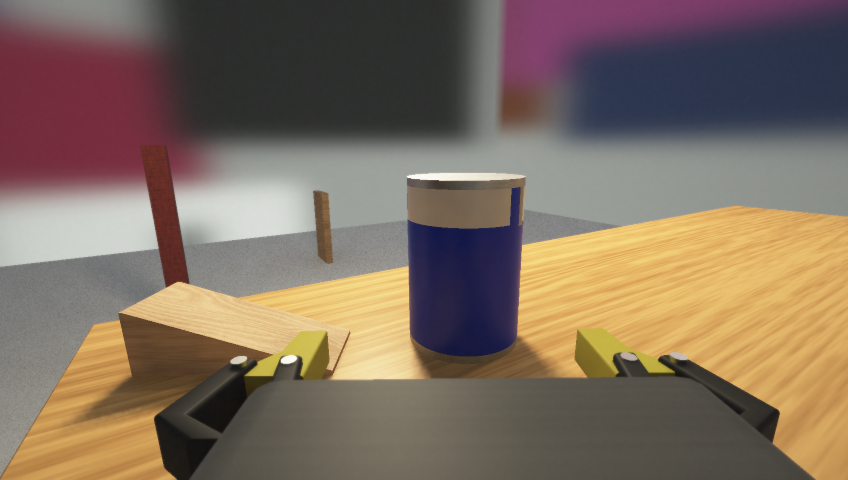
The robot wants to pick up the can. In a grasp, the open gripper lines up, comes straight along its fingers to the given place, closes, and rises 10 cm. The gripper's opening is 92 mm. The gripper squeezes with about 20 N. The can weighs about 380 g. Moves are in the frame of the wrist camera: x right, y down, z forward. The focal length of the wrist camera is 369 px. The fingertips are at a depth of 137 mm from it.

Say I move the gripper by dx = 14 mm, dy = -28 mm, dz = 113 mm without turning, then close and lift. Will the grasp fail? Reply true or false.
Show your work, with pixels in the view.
Open fingertips: (392, 256) and (528, 255)
Their height above the table: 56 mm
Way in: clear.
The fingers overlap it by 41 mm from their tips.
Width at the pads: 73 mm
Once gripped, the pads press on it head-on.
Weight: about 380 g
Center of mass: (463, 259)
The pads can hold that.
Answer: false
